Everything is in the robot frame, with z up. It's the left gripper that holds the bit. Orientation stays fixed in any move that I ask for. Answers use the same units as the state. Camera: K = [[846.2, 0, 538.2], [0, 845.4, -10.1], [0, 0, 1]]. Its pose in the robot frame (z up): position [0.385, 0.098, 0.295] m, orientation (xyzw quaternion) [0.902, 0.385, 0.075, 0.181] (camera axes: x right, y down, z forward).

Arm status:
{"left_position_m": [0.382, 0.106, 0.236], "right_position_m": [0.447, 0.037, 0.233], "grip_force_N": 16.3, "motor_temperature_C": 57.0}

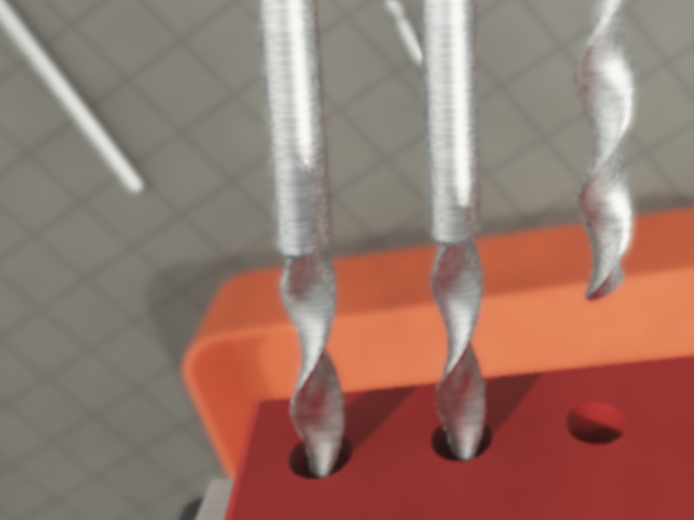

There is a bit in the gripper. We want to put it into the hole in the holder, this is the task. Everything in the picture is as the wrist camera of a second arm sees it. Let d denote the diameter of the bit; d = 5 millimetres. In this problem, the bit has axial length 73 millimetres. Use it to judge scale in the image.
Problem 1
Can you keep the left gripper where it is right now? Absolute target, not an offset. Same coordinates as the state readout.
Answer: [0.382, 0.106, 0.236]

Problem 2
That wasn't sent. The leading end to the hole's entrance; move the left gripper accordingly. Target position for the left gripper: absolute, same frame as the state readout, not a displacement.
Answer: [0.394, 0.094, 0.236]
